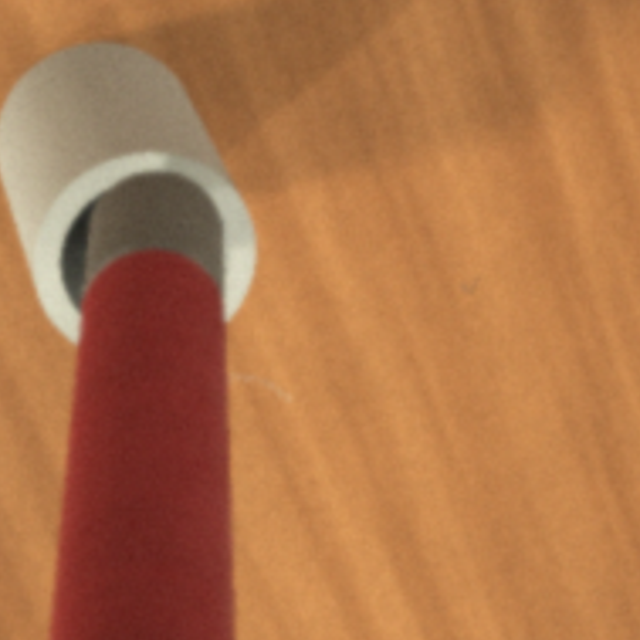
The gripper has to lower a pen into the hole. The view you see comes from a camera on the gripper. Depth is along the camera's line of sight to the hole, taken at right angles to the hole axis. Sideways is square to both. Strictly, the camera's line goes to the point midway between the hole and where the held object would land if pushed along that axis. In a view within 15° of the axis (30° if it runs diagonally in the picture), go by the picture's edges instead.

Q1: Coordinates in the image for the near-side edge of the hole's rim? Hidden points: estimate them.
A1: (113, 186)
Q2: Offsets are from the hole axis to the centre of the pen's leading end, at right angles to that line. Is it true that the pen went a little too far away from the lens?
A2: No
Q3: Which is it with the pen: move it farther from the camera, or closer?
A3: Move it farther from the camera, 3 mm.
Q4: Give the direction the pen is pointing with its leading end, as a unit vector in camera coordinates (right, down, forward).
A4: [0.06, -0.43, 0.90]
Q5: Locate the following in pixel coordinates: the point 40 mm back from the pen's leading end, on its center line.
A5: (146, 507)
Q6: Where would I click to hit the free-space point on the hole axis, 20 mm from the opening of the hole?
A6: (200, 392)
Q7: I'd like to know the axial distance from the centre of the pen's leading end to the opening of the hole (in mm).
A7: 3 mm
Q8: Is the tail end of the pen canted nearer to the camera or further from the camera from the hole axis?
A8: nearer
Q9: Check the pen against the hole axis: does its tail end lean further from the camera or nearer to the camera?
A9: nearer
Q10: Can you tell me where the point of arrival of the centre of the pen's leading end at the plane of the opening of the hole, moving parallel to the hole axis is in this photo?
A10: (147, 208)
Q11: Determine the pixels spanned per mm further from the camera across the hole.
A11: 14.2
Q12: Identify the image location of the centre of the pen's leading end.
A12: (156, 228)
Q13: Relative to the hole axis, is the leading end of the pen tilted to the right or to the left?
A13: right
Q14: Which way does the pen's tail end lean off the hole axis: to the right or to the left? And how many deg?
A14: left, 8°
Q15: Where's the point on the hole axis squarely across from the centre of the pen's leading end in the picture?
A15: (153, 279)
